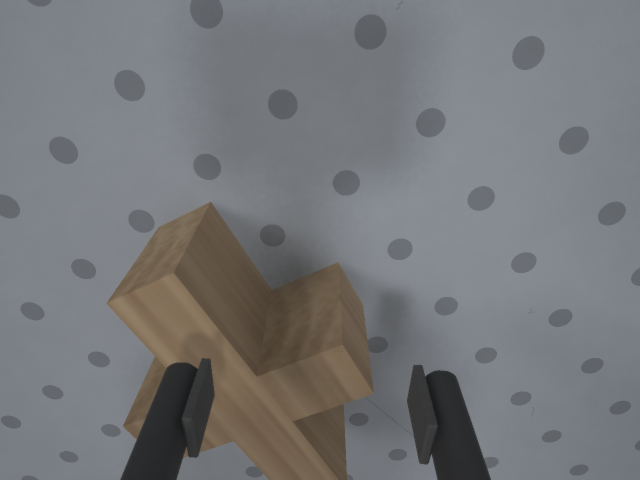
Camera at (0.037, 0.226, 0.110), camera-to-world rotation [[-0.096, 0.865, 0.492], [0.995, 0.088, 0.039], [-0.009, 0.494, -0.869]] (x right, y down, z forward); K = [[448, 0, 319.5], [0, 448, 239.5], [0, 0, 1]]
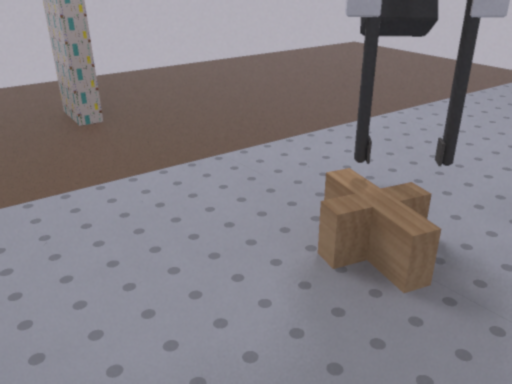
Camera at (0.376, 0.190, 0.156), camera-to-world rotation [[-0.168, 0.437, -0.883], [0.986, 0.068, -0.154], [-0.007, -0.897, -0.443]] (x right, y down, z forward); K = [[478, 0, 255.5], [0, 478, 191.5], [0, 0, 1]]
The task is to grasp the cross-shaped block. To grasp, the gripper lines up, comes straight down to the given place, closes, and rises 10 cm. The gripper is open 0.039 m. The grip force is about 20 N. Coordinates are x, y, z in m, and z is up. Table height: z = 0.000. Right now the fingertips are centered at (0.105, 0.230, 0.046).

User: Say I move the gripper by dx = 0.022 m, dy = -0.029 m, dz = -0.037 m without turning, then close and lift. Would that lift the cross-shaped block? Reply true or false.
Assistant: false
